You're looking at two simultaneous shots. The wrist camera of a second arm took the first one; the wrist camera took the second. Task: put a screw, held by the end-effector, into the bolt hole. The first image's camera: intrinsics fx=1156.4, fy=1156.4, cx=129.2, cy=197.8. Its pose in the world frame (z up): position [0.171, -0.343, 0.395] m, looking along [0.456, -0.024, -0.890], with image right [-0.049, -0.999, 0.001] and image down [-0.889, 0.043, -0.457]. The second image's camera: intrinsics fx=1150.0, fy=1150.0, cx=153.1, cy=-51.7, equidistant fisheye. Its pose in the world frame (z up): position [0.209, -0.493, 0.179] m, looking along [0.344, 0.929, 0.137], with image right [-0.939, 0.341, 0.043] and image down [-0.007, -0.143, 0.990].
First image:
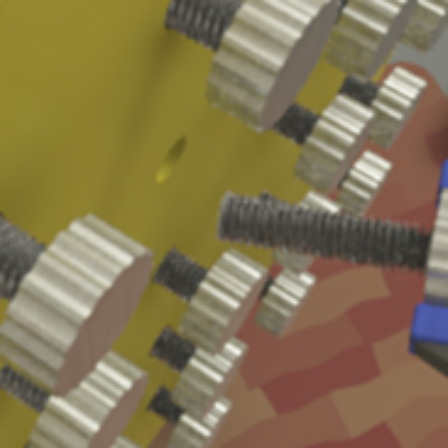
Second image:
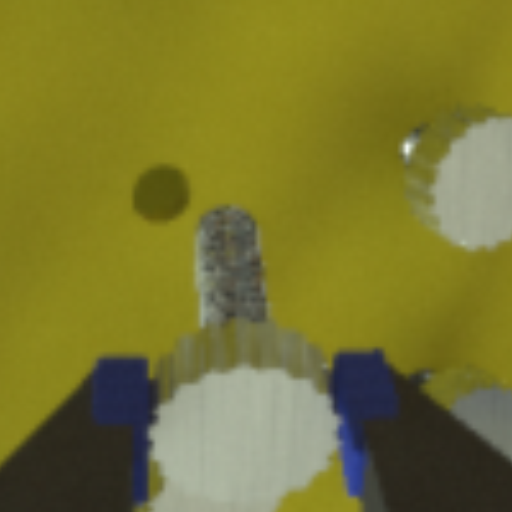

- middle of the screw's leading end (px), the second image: [226, 229]

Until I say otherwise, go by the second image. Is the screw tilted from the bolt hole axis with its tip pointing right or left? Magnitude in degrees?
right, 18°

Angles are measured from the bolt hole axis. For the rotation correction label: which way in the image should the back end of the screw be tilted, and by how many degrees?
Right, 18°
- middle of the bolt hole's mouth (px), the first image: [171, 159]
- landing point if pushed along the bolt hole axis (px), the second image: [194, 199]
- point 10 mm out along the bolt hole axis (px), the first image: [224, 190]
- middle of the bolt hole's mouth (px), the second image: [161, 194]
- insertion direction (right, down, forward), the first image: [-0.82, -0.51, 0.26]
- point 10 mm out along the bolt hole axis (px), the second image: [185, 218]
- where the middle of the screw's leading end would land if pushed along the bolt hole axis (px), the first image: [155, 175]
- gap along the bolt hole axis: 12.4 mm

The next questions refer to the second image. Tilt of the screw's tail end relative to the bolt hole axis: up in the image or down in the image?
down

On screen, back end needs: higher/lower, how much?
Higher, 11°
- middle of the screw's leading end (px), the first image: [222, 216]
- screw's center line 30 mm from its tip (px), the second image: [239, 379]
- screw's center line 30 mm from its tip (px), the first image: [420, 250]
